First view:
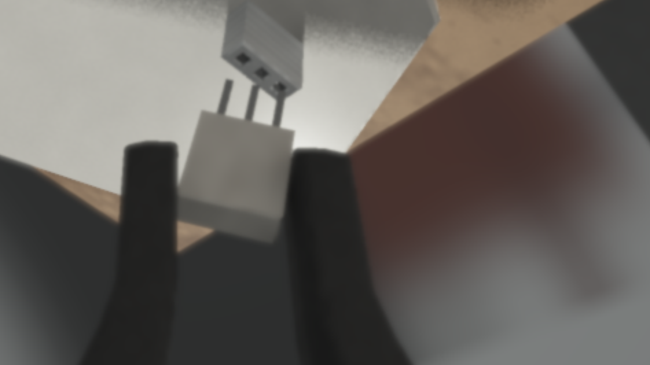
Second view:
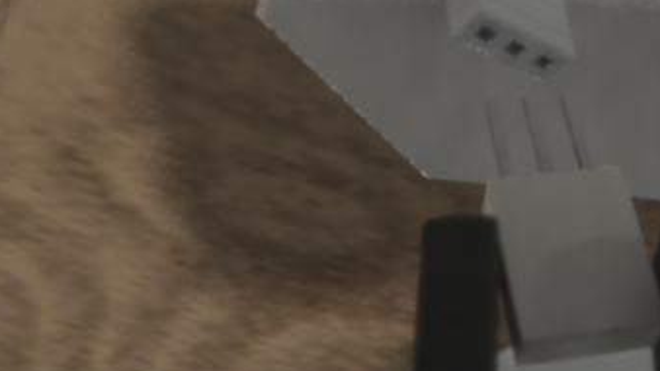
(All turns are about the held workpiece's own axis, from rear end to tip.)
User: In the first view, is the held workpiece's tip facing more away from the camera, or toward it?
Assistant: Away
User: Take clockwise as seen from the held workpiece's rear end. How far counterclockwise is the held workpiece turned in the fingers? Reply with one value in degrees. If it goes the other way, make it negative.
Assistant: -2.9
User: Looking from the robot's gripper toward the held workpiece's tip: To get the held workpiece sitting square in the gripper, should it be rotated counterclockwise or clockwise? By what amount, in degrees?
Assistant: Counterclockwise, 2.9°
